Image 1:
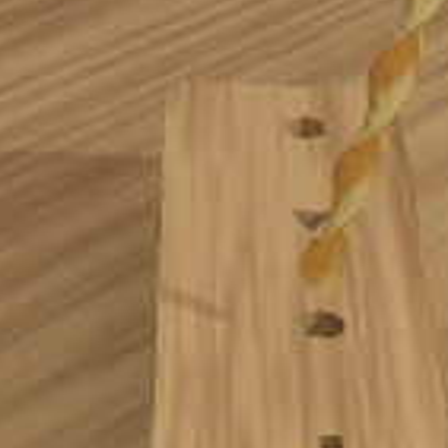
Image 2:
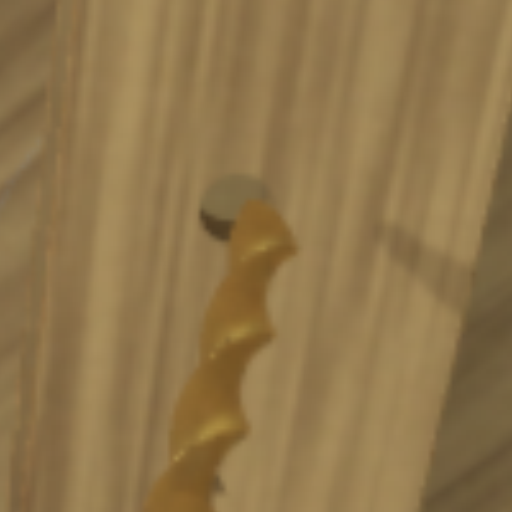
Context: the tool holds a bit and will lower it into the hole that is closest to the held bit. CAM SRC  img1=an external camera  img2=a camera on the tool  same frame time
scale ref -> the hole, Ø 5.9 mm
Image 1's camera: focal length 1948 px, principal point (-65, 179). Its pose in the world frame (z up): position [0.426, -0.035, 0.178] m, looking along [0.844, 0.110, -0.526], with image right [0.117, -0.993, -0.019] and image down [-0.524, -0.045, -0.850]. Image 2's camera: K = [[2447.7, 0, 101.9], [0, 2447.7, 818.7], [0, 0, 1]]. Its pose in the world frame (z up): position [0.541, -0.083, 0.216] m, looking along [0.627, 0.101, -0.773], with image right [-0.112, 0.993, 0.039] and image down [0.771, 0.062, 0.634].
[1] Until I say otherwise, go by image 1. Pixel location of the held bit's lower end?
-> (315, 281)
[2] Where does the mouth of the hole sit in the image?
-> (320, 324)
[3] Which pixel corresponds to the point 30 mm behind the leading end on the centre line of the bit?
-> (396, 65)
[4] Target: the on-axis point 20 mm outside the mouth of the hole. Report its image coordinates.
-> (335, 187)
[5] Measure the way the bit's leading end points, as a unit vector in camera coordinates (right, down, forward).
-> [-0.20, 0.84, 0.51]
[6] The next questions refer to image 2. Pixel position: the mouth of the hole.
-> (236, 209)
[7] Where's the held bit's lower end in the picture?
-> (269, 226)
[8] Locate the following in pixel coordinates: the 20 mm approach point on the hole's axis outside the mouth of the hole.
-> (258, 330)
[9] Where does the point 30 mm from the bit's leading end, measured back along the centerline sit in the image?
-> (210, 427)
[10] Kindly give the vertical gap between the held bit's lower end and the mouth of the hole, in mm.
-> 8.3 mm
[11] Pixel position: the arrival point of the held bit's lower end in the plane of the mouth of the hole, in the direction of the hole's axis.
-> (259, 179)
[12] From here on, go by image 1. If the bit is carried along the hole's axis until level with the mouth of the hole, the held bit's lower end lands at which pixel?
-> (309, 336)
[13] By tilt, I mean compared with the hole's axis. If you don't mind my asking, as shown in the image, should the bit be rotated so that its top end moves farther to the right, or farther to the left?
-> Its top end should move 12° farther to the left.
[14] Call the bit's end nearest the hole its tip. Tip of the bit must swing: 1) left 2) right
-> 2
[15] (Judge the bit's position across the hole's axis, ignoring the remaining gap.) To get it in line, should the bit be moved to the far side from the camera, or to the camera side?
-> To the far side from the camera, 2.8 mm.
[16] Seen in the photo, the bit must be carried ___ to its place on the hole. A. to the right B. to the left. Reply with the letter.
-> A
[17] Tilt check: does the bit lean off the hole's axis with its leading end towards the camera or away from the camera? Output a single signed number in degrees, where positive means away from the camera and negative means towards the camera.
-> -3
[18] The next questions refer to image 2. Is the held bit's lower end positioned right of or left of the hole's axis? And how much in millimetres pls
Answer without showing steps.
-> Right, 2.2 mm
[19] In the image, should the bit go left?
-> Yes
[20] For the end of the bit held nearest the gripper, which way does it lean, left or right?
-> left
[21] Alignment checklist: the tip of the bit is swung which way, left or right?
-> right
